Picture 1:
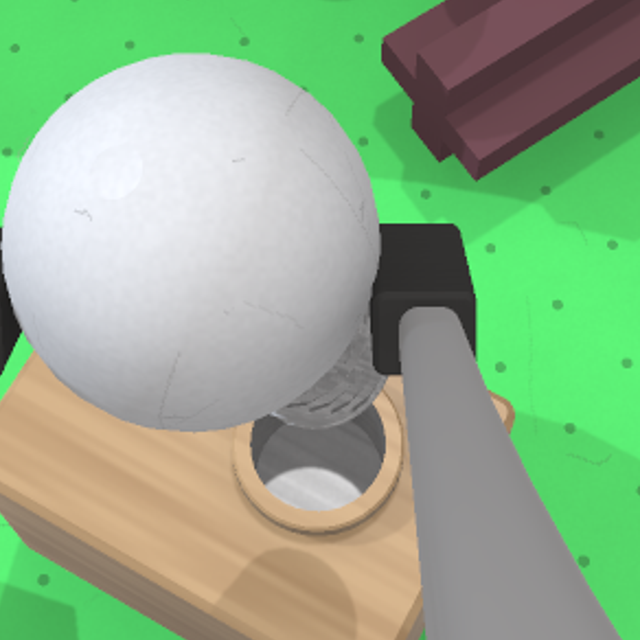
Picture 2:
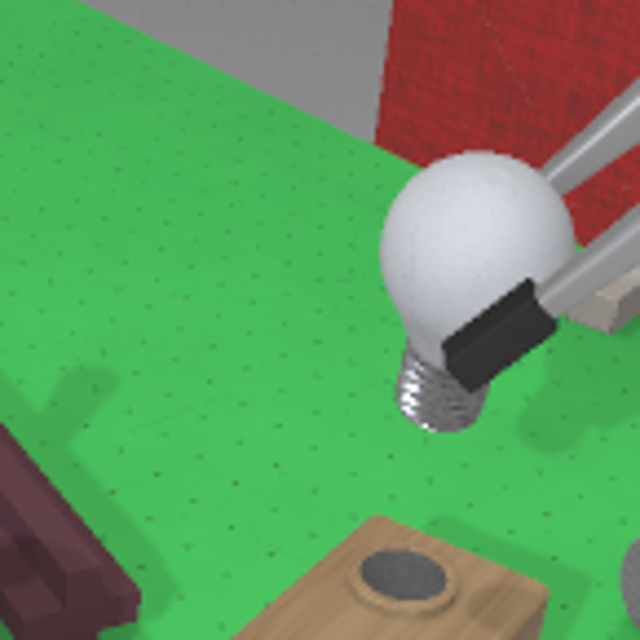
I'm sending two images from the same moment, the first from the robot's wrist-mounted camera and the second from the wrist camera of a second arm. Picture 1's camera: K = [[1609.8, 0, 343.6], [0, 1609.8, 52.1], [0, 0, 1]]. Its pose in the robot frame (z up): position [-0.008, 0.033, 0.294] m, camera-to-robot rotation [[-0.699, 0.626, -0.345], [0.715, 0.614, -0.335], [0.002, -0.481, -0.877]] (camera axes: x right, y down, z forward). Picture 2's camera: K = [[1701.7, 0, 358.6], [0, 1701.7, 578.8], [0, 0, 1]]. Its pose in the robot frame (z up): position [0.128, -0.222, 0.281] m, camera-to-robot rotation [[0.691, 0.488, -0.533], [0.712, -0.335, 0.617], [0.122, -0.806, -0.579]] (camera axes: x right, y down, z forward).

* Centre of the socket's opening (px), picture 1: [318, 442]
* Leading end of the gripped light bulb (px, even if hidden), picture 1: [322, 354]
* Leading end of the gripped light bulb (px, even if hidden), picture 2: [438, 401]
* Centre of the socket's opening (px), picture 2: [403, 574]
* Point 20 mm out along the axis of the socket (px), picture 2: [417, 490]
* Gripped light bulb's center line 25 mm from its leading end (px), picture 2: [464, 304]
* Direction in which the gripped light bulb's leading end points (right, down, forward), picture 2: [-0.14, 0.59, 0.79]
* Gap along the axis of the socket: 39 mm
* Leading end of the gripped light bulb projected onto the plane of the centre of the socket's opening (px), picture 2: [408, 572]
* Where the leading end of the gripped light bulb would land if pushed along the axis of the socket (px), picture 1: [325, 450]

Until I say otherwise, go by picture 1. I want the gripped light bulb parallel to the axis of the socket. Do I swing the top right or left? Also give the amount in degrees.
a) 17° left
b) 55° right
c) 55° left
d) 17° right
d

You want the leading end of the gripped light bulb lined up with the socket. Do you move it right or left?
Left

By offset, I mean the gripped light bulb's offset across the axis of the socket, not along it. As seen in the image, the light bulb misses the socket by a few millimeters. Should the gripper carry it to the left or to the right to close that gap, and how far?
To the left, 1 mm

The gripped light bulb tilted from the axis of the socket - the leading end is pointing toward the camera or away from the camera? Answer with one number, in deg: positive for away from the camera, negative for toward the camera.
1

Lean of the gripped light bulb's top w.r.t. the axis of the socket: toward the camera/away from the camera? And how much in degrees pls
1° toward

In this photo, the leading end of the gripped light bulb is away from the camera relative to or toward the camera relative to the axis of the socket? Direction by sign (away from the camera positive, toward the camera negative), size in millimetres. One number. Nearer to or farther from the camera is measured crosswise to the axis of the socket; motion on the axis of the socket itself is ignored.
-1

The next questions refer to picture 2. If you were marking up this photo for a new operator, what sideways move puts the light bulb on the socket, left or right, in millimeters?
Left, 1 mm

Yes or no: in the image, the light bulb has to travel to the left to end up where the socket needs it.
Yes
